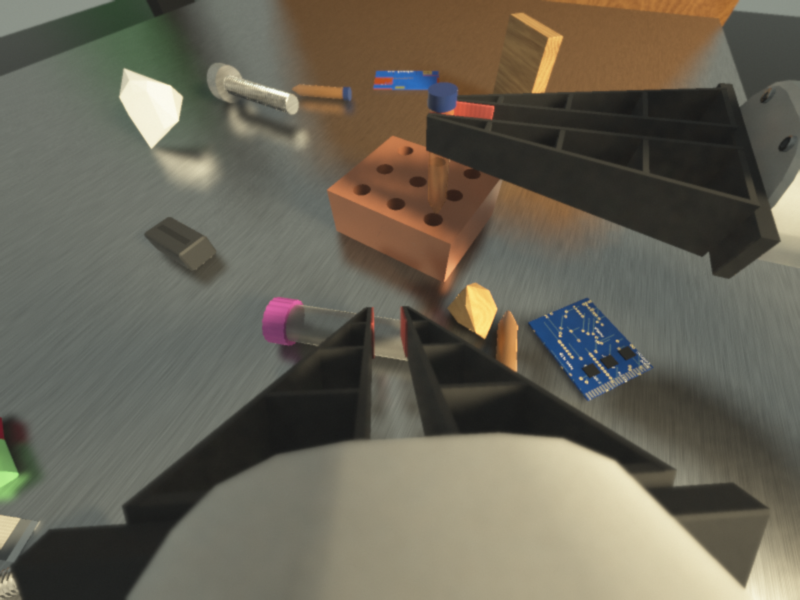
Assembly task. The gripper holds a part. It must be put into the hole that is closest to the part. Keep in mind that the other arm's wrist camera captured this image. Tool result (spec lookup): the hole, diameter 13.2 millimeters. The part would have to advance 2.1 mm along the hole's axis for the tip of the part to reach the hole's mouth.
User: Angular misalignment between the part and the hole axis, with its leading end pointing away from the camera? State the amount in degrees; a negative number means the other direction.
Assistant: 1
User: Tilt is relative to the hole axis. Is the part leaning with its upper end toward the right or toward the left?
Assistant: Its upper end is leaning toward the left.
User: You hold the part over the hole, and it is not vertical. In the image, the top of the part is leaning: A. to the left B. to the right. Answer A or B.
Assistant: A
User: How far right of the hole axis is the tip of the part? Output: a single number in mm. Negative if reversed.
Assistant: 1.5
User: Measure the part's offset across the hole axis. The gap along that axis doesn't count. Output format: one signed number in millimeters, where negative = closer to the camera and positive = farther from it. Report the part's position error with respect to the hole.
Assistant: 5.1
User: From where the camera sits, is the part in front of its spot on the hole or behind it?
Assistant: behind
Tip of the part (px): (436, 212)
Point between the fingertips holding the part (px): (432, 123)
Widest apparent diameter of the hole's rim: 20 px
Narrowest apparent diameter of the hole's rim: 13 px
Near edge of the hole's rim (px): (432, 226)
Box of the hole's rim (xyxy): [423, 213, 443, 226]
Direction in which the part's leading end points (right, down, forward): [0.06, 0.54, 0.84]
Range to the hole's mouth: 21.8 cm
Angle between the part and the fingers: 90°
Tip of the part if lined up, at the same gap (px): (433, 217)
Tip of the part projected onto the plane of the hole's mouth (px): (435, 214)
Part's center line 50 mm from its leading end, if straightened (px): (444, 138)
